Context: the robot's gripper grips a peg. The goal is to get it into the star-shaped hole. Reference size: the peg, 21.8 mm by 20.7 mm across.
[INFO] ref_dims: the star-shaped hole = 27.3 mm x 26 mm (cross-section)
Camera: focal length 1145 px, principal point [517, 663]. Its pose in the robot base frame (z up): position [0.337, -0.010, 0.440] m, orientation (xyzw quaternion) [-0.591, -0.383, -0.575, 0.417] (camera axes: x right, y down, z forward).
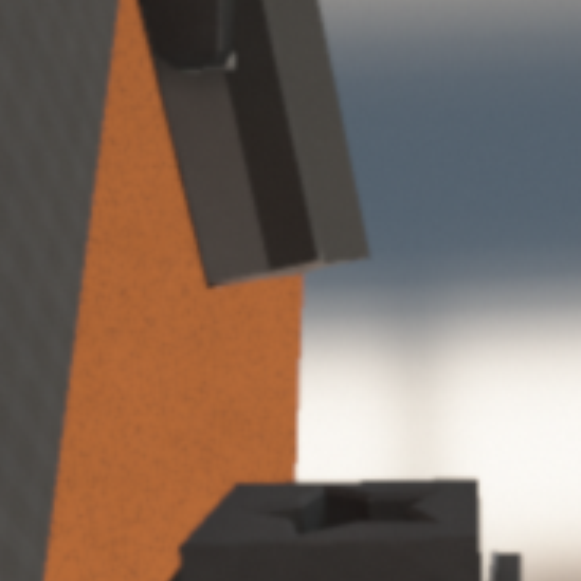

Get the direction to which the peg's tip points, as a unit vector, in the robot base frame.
[0.99, -0.07, 0.13]
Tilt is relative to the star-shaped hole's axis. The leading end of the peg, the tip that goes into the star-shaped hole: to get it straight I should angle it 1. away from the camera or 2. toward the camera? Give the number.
1
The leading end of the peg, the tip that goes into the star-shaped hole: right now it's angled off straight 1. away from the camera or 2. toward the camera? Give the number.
2
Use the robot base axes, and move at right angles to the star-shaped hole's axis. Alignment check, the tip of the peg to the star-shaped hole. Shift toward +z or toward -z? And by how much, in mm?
6 mm +z
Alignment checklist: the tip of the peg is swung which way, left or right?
right
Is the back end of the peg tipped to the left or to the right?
left
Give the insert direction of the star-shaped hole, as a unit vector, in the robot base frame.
[1.00, 0.00, -0.03]
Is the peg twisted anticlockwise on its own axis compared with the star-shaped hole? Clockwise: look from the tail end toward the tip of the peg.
no
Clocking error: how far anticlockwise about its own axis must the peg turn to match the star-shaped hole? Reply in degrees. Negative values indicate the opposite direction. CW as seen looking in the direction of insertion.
22
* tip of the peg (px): [281, 273]
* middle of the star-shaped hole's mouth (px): [344, 506]
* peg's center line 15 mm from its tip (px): [252, 144]
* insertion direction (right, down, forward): [0.01, 0.93, 0.36]
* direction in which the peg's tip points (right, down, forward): [0.17, 0.94, 0.30]
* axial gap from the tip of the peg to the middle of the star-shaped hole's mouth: 30 mm
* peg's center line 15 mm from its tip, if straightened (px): [270, 142]
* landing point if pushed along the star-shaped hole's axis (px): [301, 507]
